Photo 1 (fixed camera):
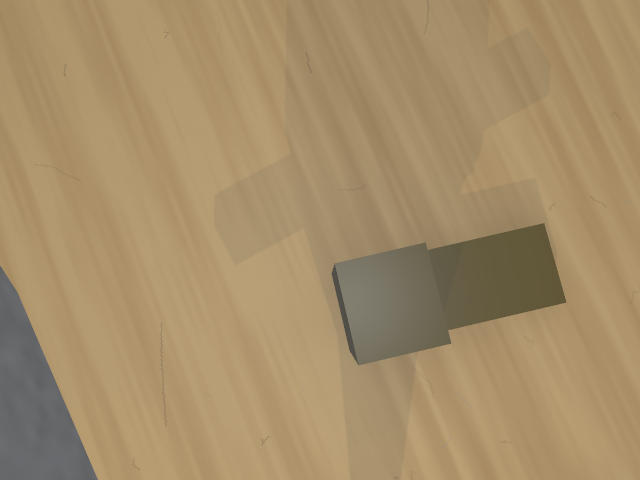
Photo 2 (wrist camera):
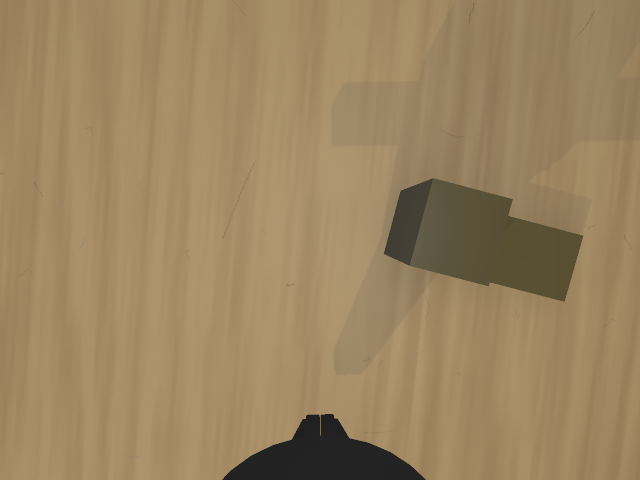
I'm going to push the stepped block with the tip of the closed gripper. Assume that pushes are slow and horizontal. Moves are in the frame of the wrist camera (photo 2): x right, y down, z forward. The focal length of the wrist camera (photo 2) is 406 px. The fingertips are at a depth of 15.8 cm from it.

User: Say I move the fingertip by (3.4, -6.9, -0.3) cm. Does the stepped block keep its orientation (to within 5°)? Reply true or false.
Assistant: false

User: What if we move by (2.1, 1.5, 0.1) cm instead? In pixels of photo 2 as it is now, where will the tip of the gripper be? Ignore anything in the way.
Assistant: (374, 464)

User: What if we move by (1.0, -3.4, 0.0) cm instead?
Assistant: (346, 340)

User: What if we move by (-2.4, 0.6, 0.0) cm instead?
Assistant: (257, 442)

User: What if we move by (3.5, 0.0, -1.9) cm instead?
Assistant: (422, 453)
